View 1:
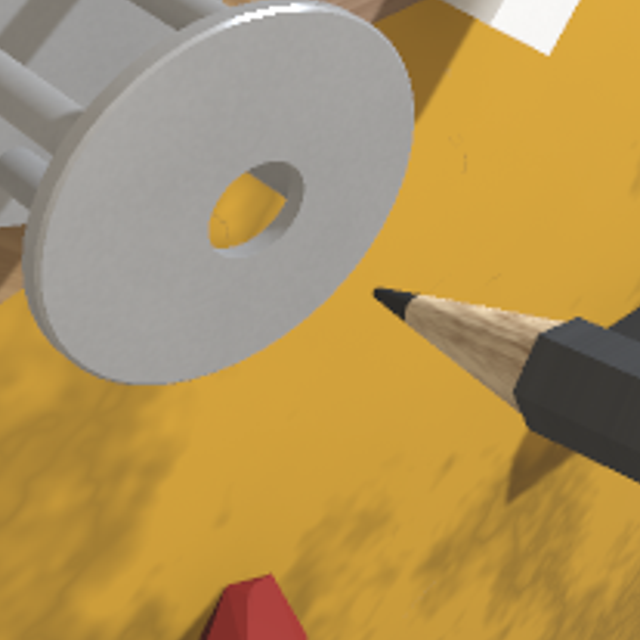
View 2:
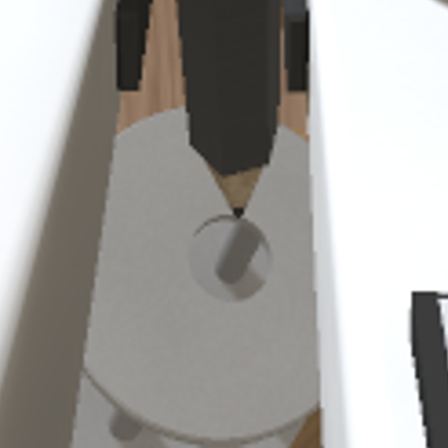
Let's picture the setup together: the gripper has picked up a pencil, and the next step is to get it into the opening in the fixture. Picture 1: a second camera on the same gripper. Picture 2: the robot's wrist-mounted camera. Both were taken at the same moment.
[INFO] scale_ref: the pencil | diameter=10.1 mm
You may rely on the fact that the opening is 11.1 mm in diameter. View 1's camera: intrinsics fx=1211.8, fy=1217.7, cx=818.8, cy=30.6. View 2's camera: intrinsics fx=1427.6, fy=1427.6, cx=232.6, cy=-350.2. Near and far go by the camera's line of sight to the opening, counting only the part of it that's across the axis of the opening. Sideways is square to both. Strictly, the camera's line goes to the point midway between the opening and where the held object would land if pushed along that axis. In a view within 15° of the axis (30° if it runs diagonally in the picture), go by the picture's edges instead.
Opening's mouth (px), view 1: (258, 210)
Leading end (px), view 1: (376, 292)
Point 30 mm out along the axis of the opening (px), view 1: (462, 352)
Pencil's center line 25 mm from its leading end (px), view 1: (577, 382)
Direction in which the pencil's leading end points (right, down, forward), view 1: [-0.86, -0.21, 0.46]
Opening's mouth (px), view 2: (230, 257)
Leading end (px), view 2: (238, 213)
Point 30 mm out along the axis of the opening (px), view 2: (272, 170)
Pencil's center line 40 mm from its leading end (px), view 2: (231, 56)
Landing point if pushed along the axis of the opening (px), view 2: (213, 269)
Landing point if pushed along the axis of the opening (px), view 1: (243, 199)

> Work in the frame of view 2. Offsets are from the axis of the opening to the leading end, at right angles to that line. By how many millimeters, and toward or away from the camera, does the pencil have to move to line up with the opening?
2.4 mm away from the camera.

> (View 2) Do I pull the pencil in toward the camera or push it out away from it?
Push it out away from the camera, 2.4 mm.

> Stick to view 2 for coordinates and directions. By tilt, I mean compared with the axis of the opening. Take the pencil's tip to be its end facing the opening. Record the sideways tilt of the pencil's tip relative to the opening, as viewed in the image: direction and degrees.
Right, 10°
